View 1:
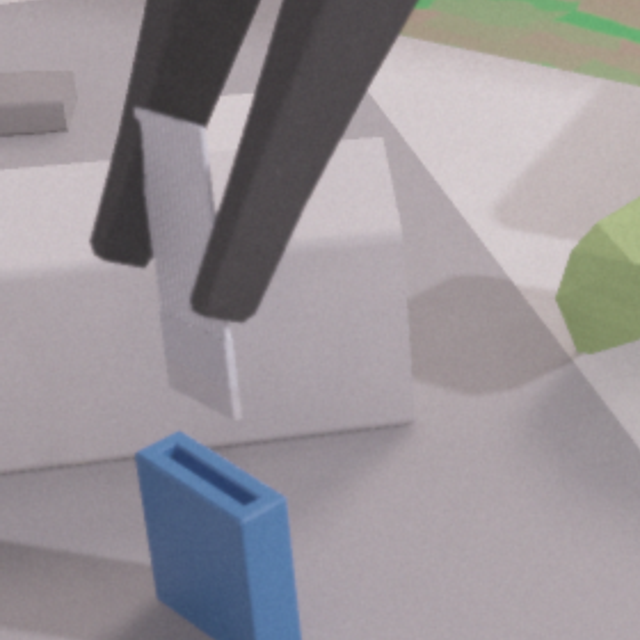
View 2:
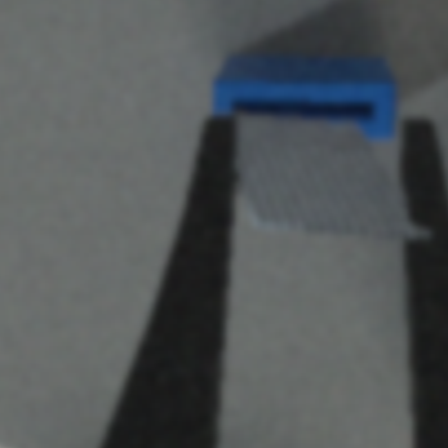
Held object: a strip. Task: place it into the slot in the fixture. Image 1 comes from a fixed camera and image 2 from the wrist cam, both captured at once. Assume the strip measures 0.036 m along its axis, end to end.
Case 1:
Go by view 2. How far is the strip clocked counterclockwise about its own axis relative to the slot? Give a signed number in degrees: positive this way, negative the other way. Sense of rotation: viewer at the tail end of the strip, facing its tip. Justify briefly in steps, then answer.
Across its tip, its midline runs from [216, 116] to [356, 127]
Matched to the slot, that would run from [216, 123] to [356, 120]
So it's rolled about 6° clockwise
Answer: -6
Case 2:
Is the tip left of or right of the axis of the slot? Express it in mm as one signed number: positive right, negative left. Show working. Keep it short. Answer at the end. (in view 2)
Tip at [286, 121], slot at [304, 109]
Gap along the axis ≈ 11.7 mm
Pushed straight in, it lands at [289, 105]
Its miss has a component of 15.2 px left
Scale that way ≈ 8.24 px/mm
Offset = 15.2 / 8.24 = 1.8 mm
Answer: -1.8
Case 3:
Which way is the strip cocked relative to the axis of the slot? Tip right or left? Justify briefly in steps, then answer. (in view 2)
Tip at [286, 121]
30 mm back along its center line: [333, 210]
If it were straight, that would be at [279, 175]
The difference has a component of 53.9 px right
At about 10.72 px/mm, that's 53.9 / 10.72 = 5.0 mm
Its tail end leans asin(5.0 / 30) = 10° that way, so its tip points left
Answer: Left
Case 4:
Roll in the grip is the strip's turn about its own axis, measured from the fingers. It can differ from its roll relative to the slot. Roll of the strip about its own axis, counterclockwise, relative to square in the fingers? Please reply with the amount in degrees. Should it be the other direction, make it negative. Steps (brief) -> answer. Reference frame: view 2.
Across its tip, its midline runs from [216, 116] to [356, 127]
Square in the fingers, that would run from [216, 124] to [356, 119]
So it's rolled about 7° clockwise
Answer: -7
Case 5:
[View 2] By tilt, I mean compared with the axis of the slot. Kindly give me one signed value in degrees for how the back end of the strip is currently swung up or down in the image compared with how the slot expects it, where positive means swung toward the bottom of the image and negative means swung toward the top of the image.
+7°
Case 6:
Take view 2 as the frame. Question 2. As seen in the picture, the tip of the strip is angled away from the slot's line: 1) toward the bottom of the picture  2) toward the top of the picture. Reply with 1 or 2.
2
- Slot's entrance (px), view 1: [208, 473]
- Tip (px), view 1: [204, 402]
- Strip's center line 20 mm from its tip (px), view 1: [185, 245]
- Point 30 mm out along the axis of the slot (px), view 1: [181, 264]
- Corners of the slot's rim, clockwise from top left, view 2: [233, 100], [375, 102], [375, 118], [233, 117]
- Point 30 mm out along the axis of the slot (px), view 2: [300, 156]
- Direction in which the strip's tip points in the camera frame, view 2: [-0.17, -0.19, 0.97]
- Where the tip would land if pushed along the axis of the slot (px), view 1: [214, 480]
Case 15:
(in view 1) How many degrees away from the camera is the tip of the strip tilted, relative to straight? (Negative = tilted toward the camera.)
-12°
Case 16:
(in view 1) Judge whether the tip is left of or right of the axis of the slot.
Right
